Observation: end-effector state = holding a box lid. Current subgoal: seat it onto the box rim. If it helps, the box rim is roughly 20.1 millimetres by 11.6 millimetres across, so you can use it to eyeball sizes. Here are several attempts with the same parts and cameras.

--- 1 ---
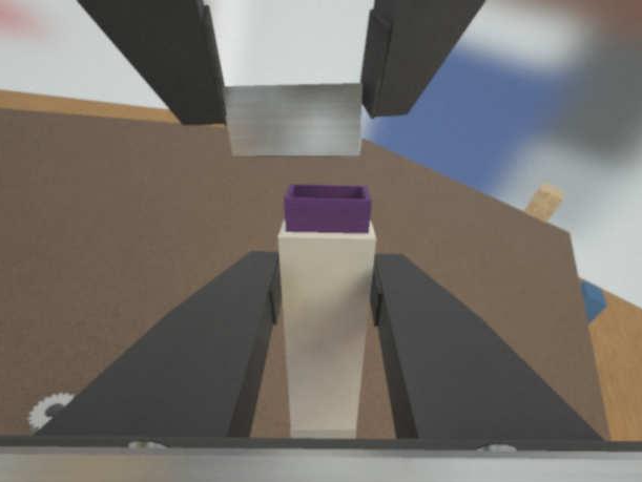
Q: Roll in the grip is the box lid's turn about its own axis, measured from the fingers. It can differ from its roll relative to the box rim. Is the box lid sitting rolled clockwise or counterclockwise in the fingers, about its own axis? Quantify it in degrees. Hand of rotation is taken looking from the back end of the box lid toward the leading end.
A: 19° clockwise

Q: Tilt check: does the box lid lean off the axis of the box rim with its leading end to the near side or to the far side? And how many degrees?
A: 0°

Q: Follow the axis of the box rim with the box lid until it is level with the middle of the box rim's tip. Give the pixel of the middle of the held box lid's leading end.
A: [303, 190]

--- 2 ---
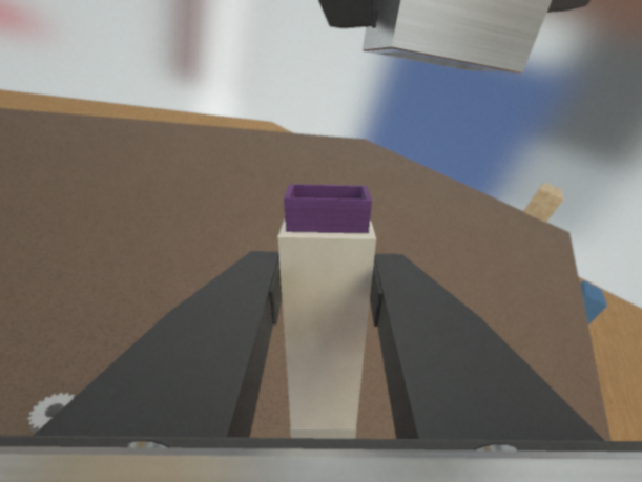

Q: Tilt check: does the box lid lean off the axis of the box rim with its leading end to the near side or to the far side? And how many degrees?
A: 1° to the far side

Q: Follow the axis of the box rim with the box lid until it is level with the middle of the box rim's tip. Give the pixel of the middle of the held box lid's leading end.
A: [414, 194]

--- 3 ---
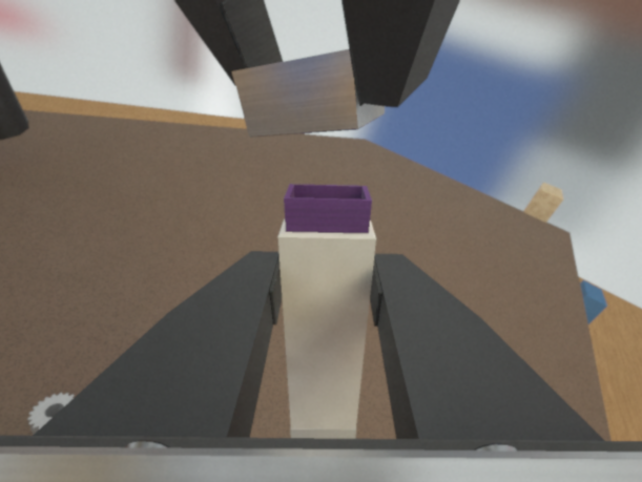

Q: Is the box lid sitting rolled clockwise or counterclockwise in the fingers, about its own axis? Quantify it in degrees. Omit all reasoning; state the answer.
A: 16° counterclockwise

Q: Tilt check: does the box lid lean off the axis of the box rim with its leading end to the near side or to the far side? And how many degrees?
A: 1° to the far side

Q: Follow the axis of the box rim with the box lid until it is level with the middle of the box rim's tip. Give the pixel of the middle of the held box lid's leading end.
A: [317, 188]

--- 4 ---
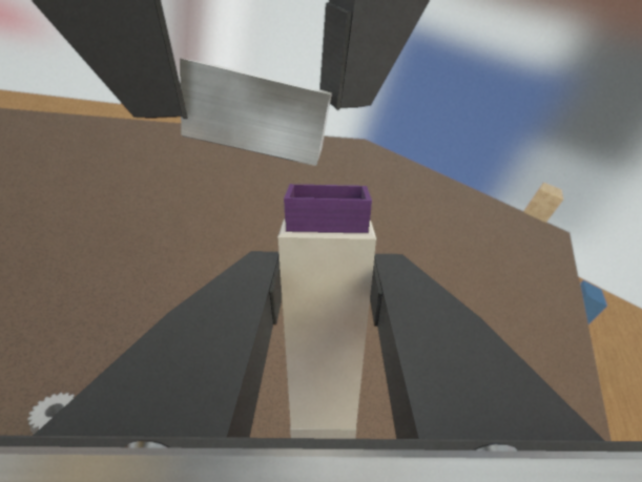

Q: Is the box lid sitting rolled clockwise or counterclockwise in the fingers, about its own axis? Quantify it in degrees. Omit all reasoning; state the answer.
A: 26° clockwise

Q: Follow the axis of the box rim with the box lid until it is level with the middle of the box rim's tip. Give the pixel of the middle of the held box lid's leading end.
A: [264, 192]

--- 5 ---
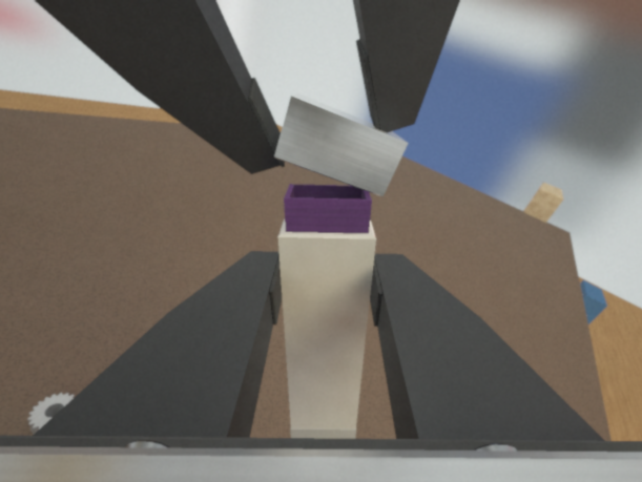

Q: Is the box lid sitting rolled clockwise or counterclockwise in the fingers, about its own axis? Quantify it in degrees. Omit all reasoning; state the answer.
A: 2° counterclockwise

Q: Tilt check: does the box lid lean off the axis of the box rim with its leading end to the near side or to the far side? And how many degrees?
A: 0°

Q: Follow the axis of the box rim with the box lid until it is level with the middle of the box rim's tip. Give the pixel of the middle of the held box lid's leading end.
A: [329, 185]

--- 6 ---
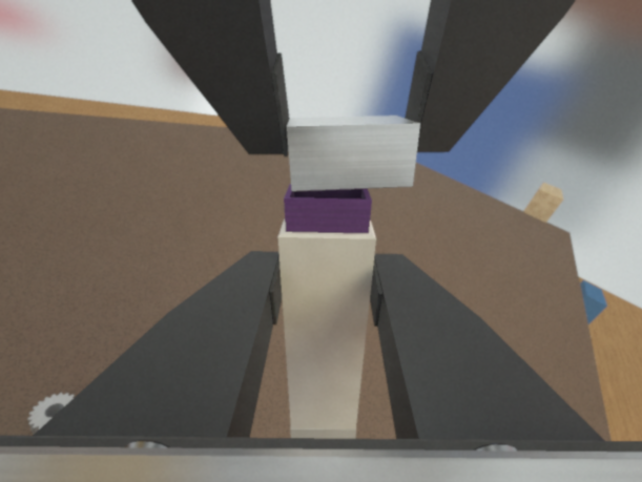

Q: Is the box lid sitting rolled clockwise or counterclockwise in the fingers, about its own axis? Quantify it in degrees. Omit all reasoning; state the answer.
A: 4° counterclockwise

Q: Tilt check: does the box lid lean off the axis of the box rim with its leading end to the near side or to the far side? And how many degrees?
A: 0°

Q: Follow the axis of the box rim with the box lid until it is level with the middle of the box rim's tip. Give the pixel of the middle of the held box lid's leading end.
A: [347, 191]

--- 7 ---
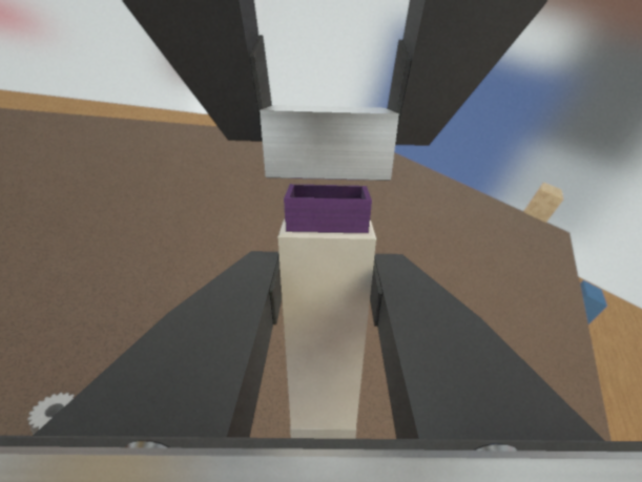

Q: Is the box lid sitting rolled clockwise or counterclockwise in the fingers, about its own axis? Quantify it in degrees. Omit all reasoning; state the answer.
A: 0°

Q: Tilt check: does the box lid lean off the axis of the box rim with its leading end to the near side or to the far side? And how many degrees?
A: 0°

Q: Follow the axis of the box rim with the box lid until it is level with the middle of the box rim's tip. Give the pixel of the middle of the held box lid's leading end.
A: [328, 191]

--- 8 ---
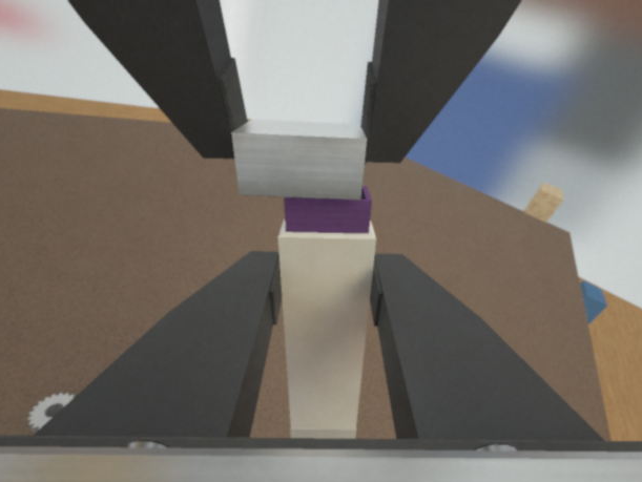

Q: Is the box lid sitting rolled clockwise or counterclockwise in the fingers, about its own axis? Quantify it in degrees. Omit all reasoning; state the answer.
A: 0°

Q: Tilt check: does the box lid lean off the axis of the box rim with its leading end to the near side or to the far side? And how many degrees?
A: 3° to the far side

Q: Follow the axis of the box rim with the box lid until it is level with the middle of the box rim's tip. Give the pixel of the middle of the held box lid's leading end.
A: [303, 190]
